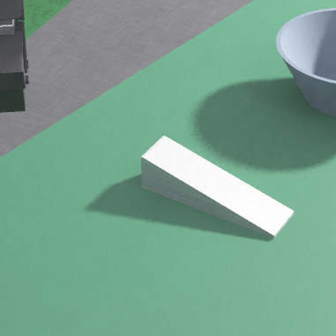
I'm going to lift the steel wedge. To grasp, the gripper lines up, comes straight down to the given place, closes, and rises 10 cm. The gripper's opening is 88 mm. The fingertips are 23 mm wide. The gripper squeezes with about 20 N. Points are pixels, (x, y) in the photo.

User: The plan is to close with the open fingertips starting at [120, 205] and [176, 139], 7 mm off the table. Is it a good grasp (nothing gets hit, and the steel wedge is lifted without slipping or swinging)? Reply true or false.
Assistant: true
